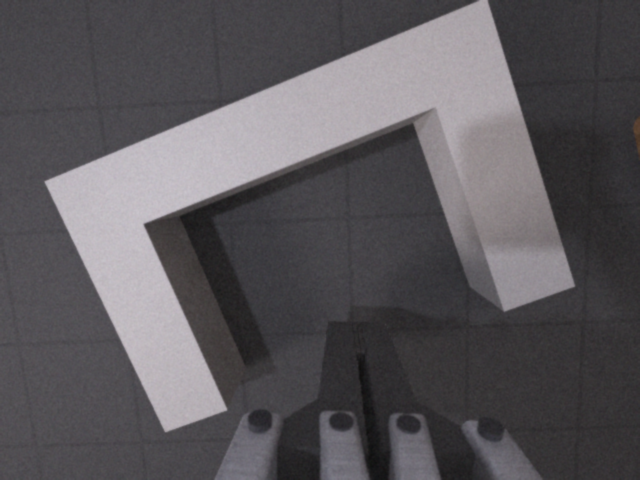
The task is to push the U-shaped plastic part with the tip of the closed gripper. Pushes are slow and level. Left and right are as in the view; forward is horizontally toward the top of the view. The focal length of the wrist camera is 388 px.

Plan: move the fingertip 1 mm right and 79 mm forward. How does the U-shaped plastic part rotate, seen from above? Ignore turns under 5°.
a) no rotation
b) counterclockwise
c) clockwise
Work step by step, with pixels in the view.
The push goes from (355, 351) to (361, 81).
In the view, it goes mostly up.
The center of mass is at (301, 197).
The push's line passes right of the center of mass.
Pushing up, right of the center of mass, turns it counterclockwise.
Answer: b

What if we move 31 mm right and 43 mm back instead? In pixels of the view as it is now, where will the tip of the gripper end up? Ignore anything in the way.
(449, 477)
